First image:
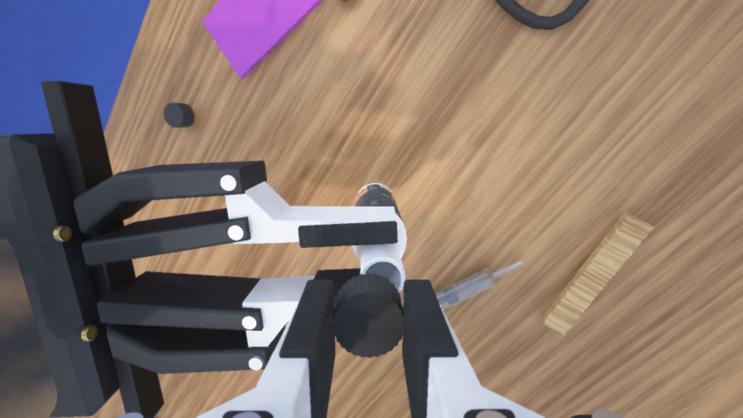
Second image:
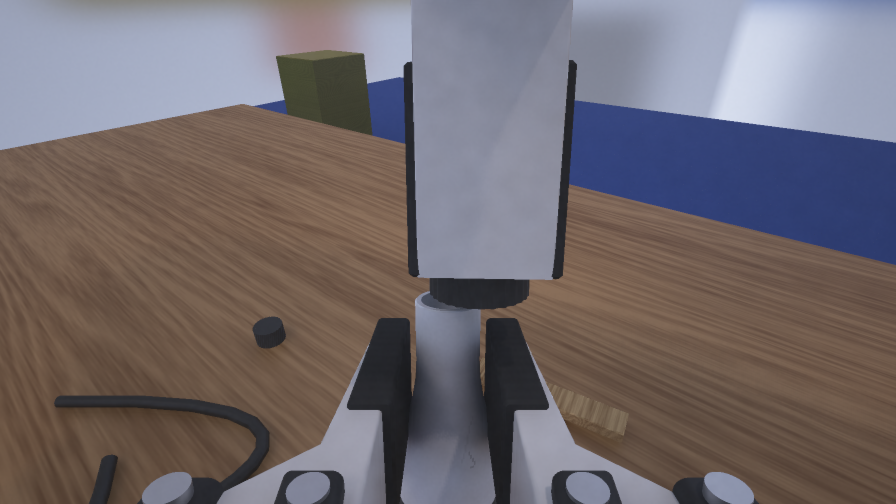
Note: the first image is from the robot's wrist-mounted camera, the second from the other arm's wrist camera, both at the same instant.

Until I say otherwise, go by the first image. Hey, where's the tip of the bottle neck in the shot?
[382, 278]
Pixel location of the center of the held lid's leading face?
[368, 303]
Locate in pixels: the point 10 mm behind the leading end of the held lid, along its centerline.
[368, 322]
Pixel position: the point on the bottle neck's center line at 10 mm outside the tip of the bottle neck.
[384, 294]
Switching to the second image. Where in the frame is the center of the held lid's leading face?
[478, 291]
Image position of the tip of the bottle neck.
[447, 299]
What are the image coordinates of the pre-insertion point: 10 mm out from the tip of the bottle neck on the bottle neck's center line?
[447, 250]
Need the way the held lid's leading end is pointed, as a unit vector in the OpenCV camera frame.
[0.00, 0.97, 0.24]
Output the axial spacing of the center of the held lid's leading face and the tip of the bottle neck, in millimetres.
3
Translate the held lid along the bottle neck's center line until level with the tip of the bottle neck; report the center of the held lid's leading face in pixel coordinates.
[478, 307]
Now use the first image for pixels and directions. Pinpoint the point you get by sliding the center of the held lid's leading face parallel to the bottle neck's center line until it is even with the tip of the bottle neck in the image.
[368, 298]
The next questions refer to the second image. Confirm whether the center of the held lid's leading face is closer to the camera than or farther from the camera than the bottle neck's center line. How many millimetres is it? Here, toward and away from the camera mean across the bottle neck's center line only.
4 mm closer
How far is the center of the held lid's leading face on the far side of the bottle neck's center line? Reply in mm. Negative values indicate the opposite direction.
-4
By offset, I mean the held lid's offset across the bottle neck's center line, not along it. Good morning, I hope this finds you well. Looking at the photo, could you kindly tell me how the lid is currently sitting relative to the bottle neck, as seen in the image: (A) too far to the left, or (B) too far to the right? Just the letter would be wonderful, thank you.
B
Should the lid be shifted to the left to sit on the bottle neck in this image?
Yes
